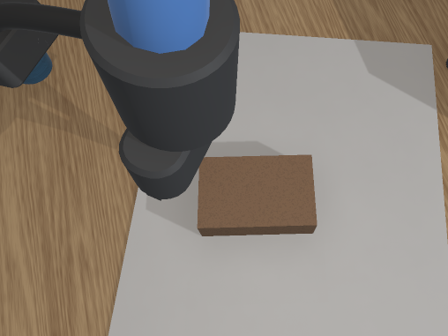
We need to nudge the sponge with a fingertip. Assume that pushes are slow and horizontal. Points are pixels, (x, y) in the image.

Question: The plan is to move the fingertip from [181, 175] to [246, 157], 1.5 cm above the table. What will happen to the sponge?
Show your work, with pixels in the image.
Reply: In the image, it goes mostly right.
The center of mass is at [256, 195].
The push's line passes above the center of mass.
Pushing right, above the center of mass, turns it clockwise.
Answer: It slides, and turns clockwise by about 35° (seen from above).
